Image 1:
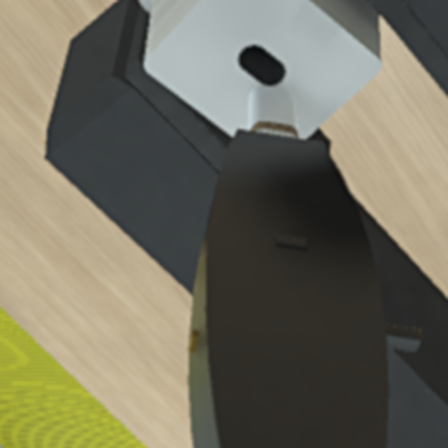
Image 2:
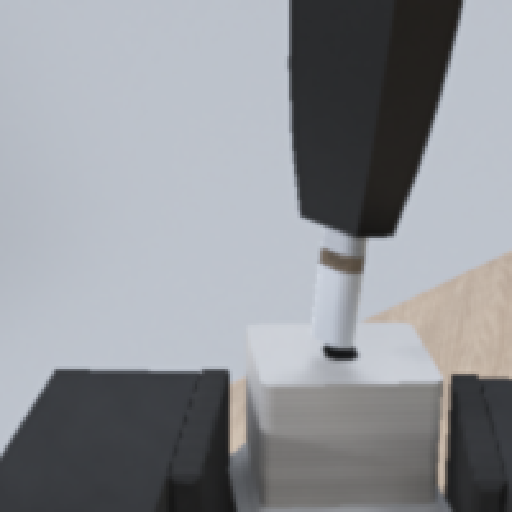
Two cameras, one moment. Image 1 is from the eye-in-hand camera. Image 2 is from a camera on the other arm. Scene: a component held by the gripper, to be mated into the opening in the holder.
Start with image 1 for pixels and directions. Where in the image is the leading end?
[272, 98]
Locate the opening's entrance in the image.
[261, 65]
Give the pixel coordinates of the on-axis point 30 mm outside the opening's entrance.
[249, 325]
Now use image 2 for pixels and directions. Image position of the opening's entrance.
[340, 352]
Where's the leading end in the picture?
[332, 340]
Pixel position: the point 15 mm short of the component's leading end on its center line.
[358, 128]
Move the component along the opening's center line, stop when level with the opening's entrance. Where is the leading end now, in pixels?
[331, 360]
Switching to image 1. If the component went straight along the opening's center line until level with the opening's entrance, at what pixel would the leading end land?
[272, 88]
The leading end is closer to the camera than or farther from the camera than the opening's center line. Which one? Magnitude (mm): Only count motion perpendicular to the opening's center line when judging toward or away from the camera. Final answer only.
2.0 mm farther
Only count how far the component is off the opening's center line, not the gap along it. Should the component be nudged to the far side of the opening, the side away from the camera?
No
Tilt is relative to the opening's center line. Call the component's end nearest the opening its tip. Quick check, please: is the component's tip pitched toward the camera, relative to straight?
No
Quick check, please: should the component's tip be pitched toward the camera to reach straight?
Yes
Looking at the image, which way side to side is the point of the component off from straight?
Left
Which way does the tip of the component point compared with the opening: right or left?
Left
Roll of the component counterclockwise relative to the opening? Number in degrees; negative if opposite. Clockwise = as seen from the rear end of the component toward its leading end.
30
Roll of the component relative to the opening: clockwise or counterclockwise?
Counterclockwise
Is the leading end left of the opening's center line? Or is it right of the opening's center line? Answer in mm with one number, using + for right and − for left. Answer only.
0.9
